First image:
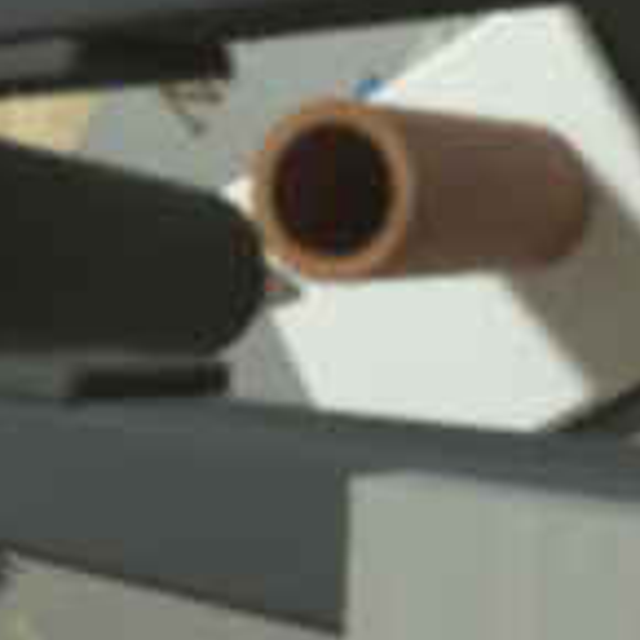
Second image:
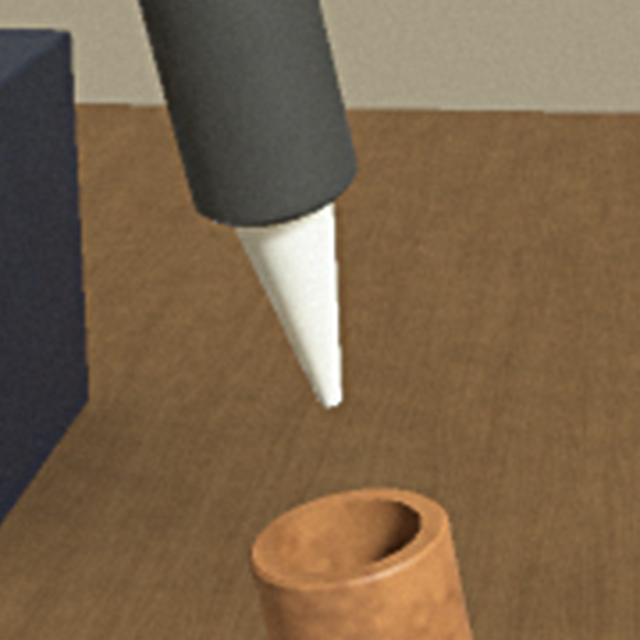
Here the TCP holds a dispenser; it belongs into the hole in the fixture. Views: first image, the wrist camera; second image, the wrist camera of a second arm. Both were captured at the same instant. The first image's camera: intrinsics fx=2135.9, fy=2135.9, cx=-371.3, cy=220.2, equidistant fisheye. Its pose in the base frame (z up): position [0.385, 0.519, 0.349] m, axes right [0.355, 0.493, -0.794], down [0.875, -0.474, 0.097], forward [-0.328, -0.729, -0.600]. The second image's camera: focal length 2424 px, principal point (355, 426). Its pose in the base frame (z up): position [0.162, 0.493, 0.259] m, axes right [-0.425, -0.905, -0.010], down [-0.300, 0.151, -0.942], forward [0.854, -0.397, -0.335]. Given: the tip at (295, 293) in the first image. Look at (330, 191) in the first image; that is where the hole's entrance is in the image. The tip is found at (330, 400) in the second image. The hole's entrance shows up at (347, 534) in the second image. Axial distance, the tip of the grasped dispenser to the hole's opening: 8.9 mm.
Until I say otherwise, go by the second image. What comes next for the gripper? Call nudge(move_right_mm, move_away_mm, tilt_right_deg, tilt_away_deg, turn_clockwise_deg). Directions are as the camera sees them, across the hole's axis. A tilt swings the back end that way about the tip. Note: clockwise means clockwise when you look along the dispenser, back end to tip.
nudge(-1.1, -9.4, 2, 5, 0)
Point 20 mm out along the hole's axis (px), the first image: (239, 188)
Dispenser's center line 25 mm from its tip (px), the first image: (173, 271)
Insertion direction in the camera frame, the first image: [0.68, 0.00, 0.73]
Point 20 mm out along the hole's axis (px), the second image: (301, 328)
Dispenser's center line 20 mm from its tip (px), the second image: (280, 204)
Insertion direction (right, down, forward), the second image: [0.19, 0.89, 0.41]
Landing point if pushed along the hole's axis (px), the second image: (349, 487)
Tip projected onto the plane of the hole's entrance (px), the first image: (334, 290)

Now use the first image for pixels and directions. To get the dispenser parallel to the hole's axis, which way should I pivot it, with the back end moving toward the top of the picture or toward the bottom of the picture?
Down

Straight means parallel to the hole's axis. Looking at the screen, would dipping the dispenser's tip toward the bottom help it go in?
No

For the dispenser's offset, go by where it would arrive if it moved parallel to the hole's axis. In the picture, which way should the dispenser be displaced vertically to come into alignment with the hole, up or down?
Up

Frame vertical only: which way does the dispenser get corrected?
Toward the top
